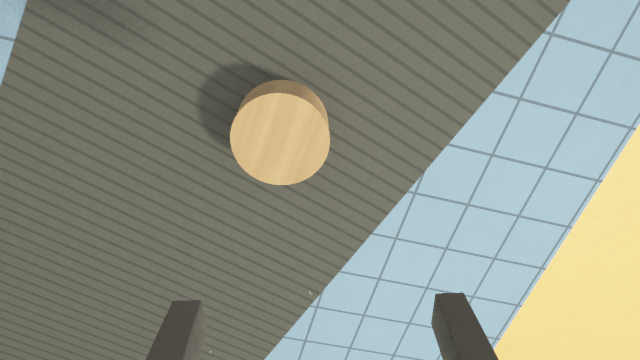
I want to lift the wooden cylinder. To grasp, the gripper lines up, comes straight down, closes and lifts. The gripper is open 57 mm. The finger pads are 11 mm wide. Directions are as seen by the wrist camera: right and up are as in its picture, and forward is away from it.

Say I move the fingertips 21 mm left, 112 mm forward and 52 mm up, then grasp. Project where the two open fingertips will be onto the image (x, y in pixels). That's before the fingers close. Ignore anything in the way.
[223, 144] and [335, 141]

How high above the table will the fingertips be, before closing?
7 mm

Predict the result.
It's held firmly, and lifts cleanly.

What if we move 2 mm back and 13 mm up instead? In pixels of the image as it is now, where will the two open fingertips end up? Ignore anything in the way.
[202, 263] and [435, 257]

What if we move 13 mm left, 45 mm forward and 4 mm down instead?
[201, 286] and [362, 281]
